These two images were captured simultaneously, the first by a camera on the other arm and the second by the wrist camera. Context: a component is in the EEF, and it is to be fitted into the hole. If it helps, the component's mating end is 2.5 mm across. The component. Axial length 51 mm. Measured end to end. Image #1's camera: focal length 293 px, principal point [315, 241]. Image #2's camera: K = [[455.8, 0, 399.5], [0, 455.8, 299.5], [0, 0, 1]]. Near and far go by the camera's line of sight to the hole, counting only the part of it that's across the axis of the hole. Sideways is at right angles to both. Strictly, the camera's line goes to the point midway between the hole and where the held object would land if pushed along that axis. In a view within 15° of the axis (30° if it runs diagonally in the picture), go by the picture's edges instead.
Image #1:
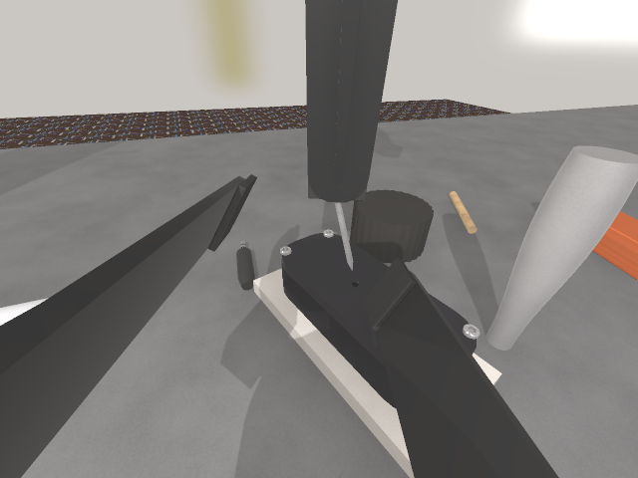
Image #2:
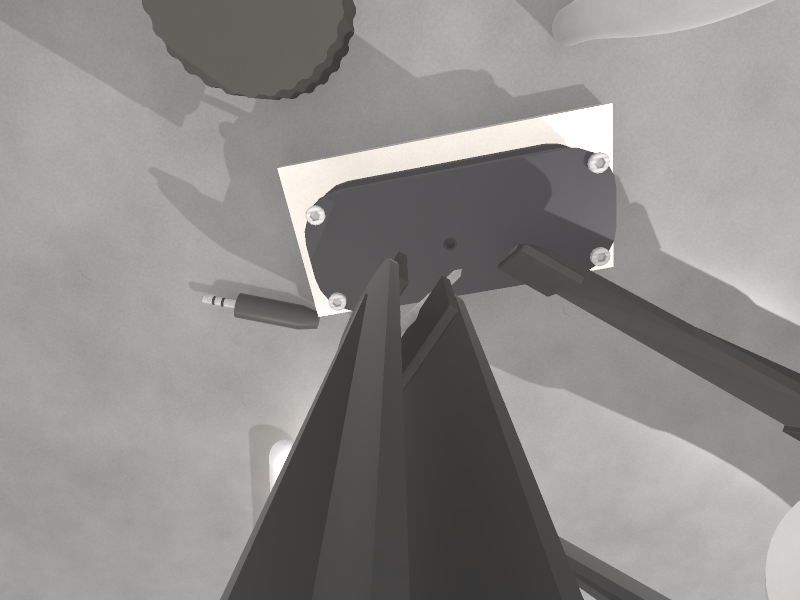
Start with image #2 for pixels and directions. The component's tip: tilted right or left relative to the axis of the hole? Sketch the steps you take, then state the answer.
Tip at [461, 269]
30 mm back along its center line: [418, 310]
If it were straight, that would be at [476, 310]
The difference has a component of 54.7 px left
At about 4.17 px/mm, that's 54.7 / 4.17 = 13.1 mm
Its rear end leans asin(13.1 / 30) = 26° that way, so its tip points right
So: right
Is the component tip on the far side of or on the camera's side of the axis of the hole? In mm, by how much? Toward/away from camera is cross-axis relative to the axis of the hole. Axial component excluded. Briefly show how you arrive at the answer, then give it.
Image #2: tip at [461, 269], hole at [450, 244]
Image #1: tip at [352, 270], hole at [355, 283]
Let g be the gap along the axis, d the offset away from image #2's camera, and s the offset to the right in image #2
s ≈ 0.3 mm
In image #2 it looks 8.3 mm out along the axis: 0.29 g + 0.96 d = 8.3
In image #1 it looks 5.5 mm out along the axis: 0.75 g - 0.58 d - 0.32 s = 5.5
Solving: g = 11.5 mm, d = 5.2 mm
So: far side, 5.2 mm
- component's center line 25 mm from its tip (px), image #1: [339, 212]
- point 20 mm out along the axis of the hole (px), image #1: [360, 248]
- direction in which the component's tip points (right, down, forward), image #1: [0.22, 0.96, 0.18]
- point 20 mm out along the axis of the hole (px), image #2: [457, 263]
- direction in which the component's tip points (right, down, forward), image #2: [0.45, -0.38, 0.80]
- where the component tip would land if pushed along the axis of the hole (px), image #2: [456, 258]
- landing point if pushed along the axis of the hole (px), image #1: [349, 290]
